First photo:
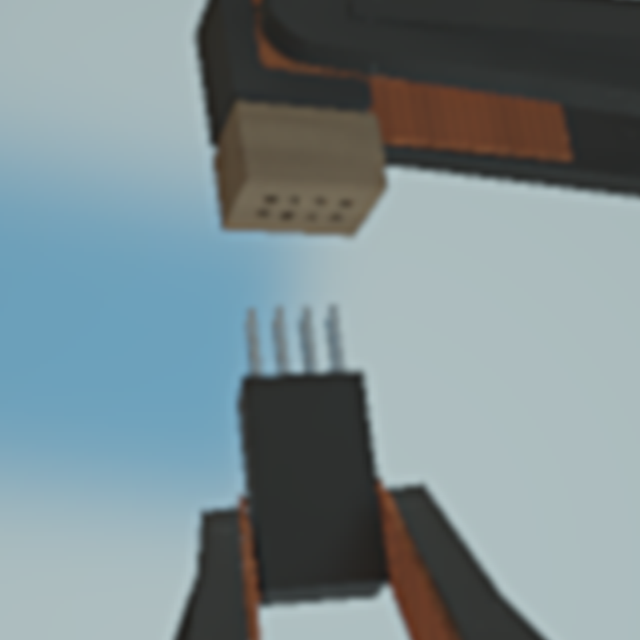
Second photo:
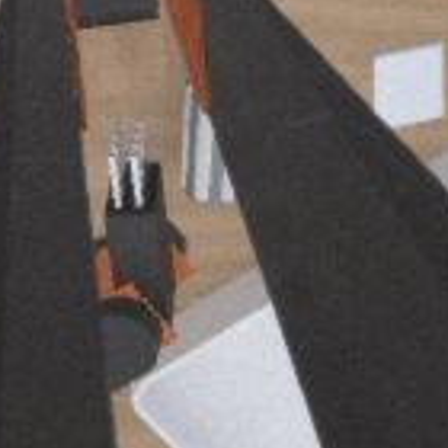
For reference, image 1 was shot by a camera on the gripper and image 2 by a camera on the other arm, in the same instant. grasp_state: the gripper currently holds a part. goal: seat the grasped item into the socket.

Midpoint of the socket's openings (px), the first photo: (304, 209)
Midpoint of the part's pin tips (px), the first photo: (290, 314)
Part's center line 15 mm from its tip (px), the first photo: (308, 466)
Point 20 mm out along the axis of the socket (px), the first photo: (335, 400)
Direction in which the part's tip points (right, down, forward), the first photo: [-0.11, -0.96, 0.24]
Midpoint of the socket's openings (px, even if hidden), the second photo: (119, 63)
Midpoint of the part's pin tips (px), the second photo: (125, 137)
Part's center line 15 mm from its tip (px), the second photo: (140, 240)
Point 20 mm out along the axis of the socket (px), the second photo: (136, 213)
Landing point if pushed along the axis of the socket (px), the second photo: (116, 52)
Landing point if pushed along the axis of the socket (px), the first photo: (273, 206)

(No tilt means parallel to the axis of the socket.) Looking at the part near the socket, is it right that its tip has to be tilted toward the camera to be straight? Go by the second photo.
No

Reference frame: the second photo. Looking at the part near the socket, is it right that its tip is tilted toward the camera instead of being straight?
Yes

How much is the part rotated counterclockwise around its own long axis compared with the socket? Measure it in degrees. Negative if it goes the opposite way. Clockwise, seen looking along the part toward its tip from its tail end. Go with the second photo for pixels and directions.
+12

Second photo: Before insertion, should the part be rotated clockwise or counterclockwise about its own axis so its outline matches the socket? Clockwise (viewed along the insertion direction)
Clockwise

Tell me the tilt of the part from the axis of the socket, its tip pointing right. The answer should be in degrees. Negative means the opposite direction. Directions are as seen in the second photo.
-1

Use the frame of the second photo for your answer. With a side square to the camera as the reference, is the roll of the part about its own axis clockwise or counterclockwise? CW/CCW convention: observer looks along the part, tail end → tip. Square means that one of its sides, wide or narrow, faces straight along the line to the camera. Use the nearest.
Counterclockwise

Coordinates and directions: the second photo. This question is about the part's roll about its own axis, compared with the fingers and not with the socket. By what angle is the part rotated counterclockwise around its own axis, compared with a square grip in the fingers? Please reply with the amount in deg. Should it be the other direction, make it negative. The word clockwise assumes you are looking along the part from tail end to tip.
-8

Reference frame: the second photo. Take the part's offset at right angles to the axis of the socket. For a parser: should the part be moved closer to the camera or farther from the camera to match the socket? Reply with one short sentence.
It should be moved closer to the camera.
